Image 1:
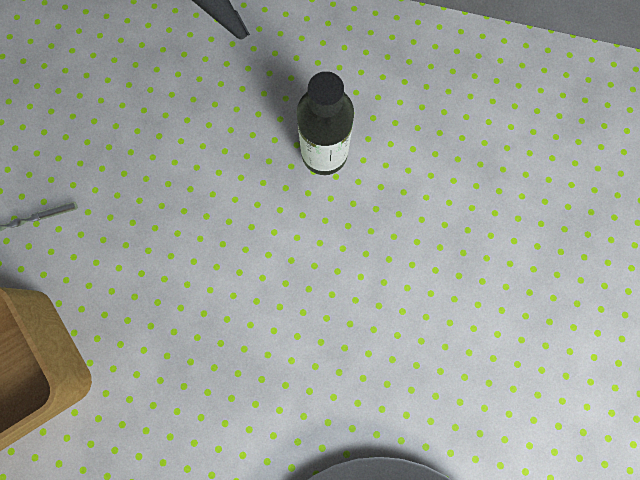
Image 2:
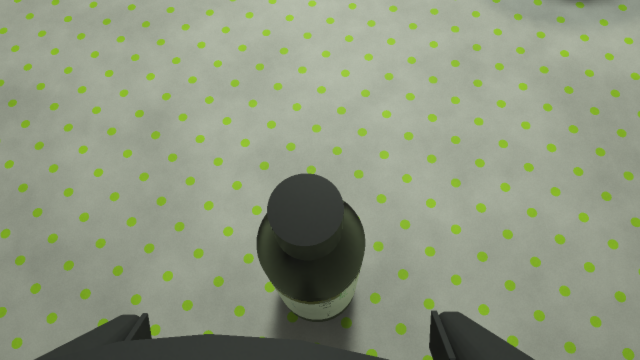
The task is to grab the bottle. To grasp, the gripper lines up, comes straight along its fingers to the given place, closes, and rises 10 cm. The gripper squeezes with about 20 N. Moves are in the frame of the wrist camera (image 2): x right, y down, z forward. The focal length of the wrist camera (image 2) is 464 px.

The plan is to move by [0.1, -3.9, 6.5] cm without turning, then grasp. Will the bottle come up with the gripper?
No.

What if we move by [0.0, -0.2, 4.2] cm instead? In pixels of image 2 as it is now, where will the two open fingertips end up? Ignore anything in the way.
[198, 283] and [398, 281]

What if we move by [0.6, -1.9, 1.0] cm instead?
[187, 243] and [442, 240]

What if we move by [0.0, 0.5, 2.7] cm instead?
[184, 317] and [407, 314]

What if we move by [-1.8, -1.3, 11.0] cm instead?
[198, 228] and [336, 226]

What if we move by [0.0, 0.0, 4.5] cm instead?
[200, 287] and [397, 285]

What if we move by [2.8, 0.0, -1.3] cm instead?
[264, 352] and [583, 349]
